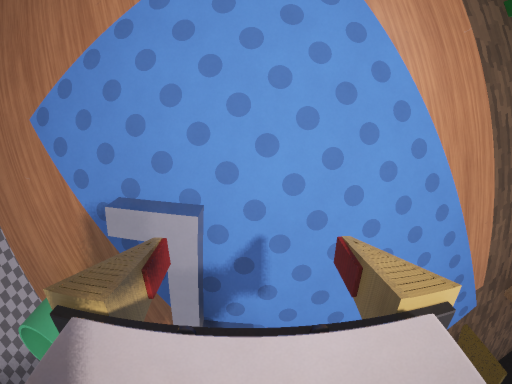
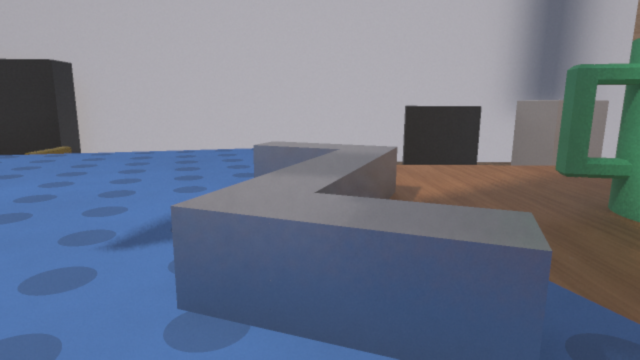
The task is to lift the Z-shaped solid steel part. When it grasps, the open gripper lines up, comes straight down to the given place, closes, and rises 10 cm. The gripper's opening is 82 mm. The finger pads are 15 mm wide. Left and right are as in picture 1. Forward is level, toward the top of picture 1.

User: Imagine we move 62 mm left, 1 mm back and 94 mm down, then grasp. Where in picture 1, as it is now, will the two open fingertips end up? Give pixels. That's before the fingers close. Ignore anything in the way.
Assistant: (133, 196) and (225, 196)

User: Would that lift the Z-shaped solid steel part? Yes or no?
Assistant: No

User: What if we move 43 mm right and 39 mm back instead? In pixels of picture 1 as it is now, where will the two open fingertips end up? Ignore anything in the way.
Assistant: (257, 313) and (391, 300)

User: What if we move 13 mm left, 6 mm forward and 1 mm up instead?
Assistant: (142, 239) and (310, 240)
